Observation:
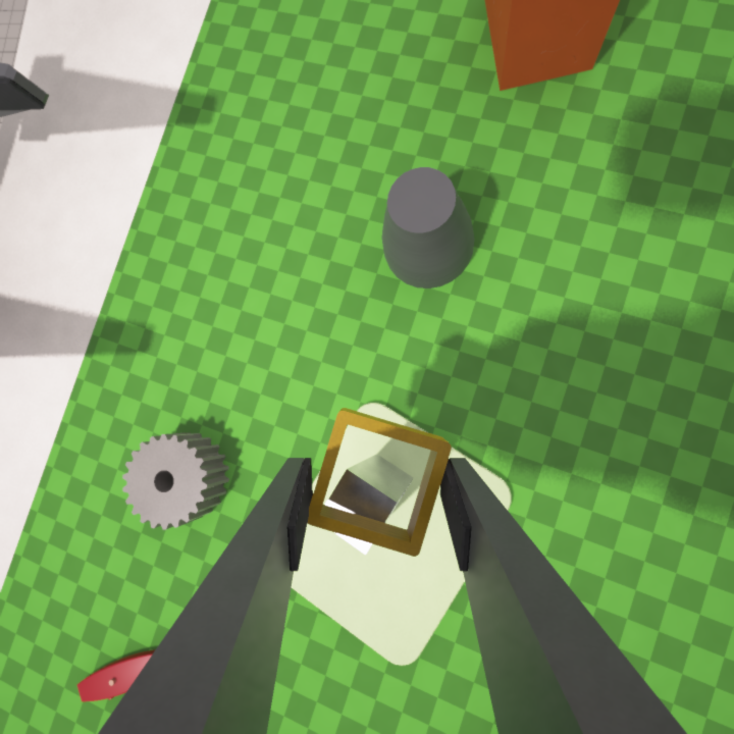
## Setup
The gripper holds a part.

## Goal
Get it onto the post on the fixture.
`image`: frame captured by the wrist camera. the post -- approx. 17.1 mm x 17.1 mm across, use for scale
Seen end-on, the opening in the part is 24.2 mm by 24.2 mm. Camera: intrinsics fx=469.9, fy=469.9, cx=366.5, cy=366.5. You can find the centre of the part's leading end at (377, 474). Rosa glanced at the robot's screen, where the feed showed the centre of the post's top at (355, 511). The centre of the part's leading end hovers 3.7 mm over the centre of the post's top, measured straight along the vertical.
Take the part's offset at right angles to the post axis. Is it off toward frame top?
Yes
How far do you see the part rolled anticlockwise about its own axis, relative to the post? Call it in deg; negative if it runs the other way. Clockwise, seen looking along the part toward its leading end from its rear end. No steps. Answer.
14
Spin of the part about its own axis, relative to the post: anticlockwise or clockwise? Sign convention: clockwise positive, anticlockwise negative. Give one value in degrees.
-14
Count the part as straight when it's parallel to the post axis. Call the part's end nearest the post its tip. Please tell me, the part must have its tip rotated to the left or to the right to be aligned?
To the right.
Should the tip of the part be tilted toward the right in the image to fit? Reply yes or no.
yes
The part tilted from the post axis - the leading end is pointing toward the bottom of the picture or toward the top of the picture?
up
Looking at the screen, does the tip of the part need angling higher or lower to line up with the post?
Lower
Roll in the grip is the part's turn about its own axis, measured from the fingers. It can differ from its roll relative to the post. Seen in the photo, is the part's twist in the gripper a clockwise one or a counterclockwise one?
It's a clockwise twist.
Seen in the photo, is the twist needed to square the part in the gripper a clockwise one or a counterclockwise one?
It's a counterclockwise twist.
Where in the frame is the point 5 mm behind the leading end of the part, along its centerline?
(378, 479)
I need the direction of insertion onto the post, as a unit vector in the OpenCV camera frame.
[0.18, 0.10, 0.98]
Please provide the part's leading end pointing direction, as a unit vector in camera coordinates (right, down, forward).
[0.00, 0.01, 1.00]
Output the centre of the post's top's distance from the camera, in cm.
14.0 cm
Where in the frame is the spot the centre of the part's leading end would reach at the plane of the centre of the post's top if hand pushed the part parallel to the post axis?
(379, 473)
